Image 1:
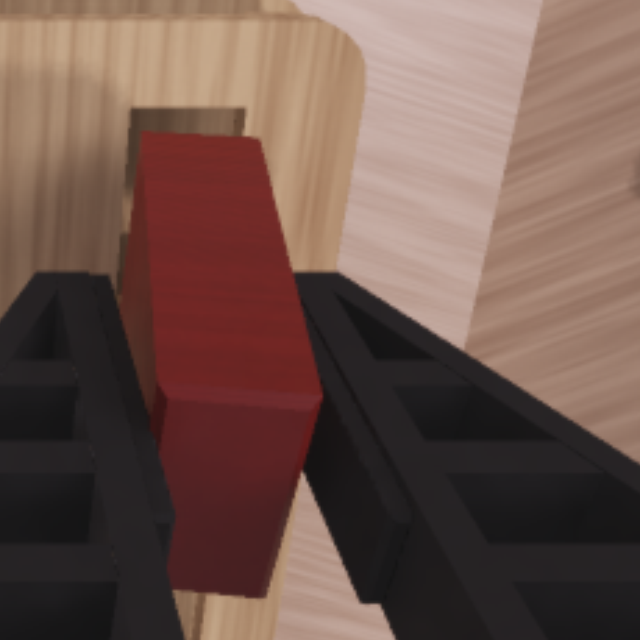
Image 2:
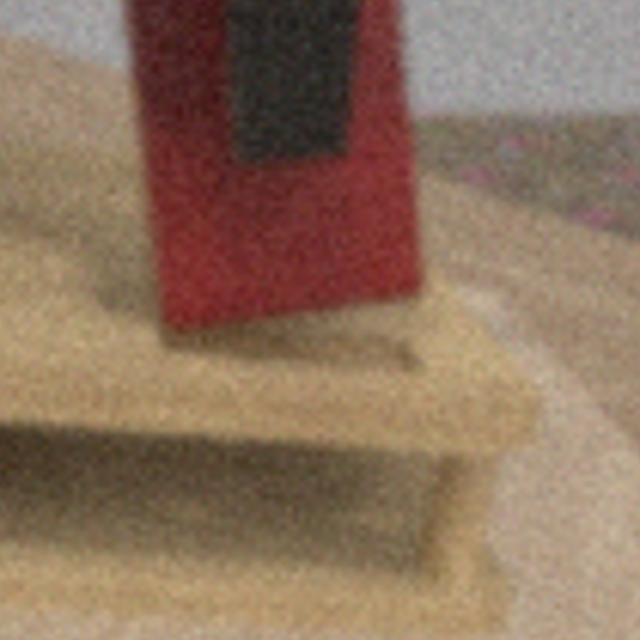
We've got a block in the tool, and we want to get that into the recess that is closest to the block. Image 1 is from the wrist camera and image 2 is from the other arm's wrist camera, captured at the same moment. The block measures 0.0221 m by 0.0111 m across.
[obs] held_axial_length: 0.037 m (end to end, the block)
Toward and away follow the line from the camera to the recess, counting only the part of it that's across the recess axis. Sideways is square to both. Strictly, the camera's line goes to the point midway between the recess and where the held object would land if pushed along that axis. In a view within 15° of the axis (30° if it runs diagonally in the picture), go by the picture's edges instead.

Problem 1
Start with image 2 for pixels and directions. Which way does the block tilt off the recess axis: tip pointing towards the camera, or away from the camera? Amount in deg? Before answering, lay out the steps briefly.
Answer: If it were straight, the block would be seen about 77° from end-on
It's seen about 84° from end-on
Its tail end leans 84 - 77 = 7° away from the camera, so its tip points towards the camera
So: Towards, 7°

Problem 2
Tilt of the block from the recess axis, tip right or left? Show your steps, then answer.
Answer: Tip at [289, 311]
10 mm back along its center line: [277, 194]
If it were straight, that would be at [303, 195]
The difference has a component of 26.8 px left
At about 11.76 px/mm, that's 26.8 / 11.76 = 2.3 mm
Its tail end leans asin(2.3 / 10) = 13° that way, so its tip points right
So: Right

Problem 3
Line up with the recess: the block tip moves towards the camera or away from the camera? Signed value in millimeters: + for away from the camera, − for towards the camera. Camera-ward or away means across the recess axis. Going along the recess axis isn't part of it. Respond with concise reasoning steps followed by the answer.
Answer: Image 2: tip at [289, 311], recess at [287, 344]
Image 1: tip at [184, 224], recess at [178, 212]
Let g be the gap along the axis, d the offset away from image 2's camera, and s the offset to the right in image 2
s ≈ -0.2 mm
In image 2 it looks 2.9 mm out along the axis: 0.97 g + 0.23 d = 2.9
In image 1 it looks -0.1 mm across the axis (right is positive): -0.74 d + 0.67 s = -0.1
Solving: g = 3.0 mm, d = 0.0 mm
So: 0.0

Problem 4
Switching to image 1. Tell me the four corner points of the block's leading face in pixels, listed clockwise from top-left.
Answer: [148, 134], [248, 140], [217, 306], [127, 300]

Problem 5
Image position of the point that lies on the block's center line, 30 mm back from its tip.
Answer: [208, 437]

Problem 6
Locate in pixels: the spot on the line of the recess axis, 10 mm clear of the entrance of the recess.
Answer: [201, 251]

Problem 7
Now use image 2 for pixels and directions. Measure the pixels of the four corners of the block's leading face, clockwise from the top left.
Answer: [168, 322], [397, 290], [416, 299], [176, 332]

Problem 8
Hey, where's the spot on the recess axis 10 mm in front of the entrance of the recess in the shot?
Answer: [301, 230]

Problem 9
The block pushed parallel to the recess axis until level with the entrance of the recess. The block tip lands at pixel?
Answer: [285, 344]

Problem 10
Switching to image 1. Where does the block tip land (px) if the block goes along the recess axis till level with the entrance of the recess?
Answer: [177, 214]
